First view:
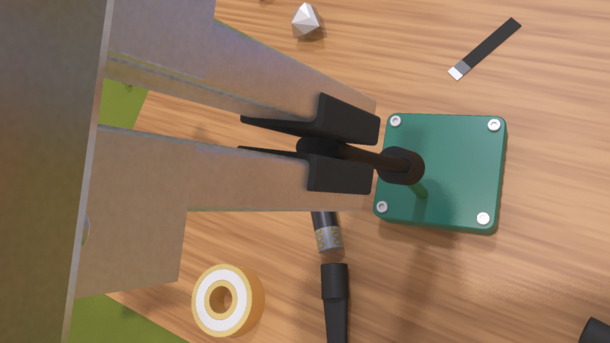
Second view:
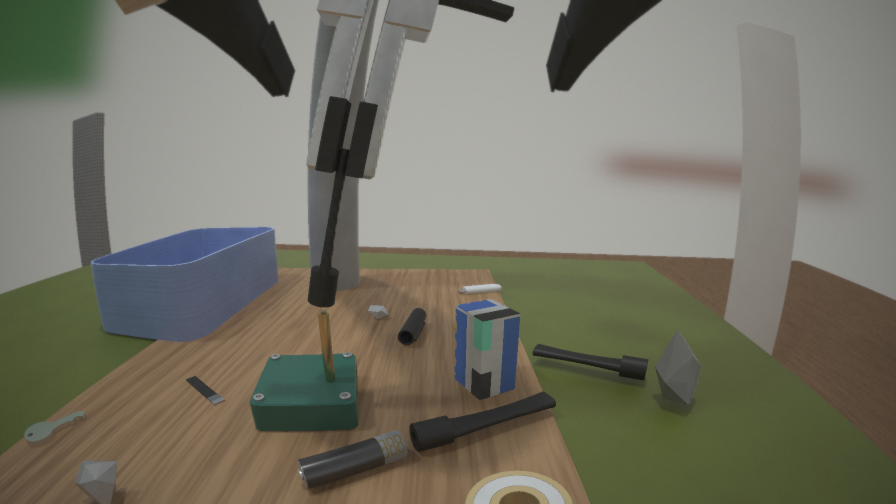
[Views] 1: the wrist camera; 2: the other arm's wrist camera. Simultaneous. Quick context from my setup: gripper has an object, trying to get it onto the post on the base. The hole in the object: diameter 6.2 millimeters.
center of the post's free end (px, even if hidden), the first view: (403, 172)
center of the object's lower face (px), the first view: (408, 168)
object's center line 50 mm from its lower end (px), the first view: (361, 157)
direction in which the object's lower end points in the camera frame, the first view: [0.50, 0.07, 0.86]
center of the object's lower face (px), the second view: (321, 301)
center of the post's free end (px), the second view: (323, 311)
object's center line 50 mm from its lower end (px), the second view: (334, 211)
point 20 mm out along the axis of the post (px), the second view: (320, 275)
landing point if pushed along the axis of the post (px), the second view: (321, 309)
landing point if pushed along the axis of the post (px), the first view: (410, 170)

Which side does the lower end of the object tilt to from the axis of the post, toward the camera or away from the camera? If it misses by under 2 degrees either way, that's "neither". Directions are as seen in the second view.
away

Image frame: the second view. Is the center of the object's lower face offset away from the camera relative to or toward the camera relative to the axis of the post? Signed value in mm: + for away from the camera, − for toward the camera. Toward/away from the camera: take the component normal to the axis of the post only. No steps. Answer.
+3

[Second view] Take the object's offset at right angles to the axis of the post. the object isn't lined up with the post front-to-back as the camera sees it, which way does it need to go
forward, toward the camera
